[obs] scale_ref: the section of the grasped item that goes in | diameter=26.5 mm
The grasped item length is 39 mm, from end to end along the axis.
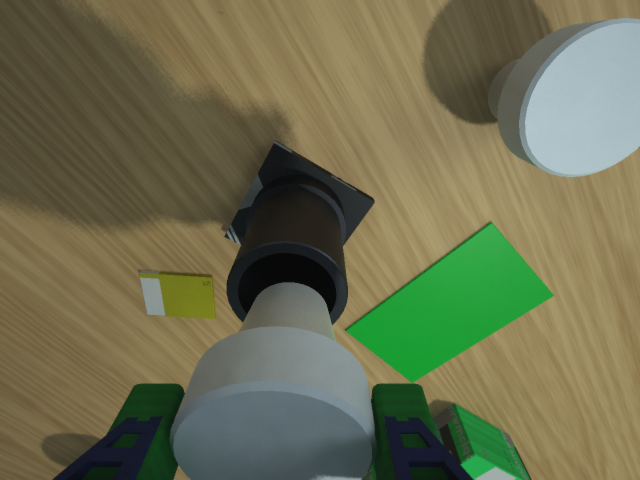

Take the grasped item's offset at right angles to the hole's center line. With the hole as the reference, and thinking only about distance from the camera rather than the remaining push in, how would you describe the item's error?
Further from the camera than the target
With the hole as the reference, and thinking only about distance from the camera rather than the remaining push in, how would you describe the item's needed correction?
Closer to the camera
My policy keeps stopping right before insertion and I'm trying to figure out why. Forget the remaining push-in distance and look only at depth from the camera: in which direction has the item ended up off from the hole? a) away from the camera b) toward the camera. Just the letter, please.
a
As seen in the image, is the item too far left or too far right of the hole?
Too far right
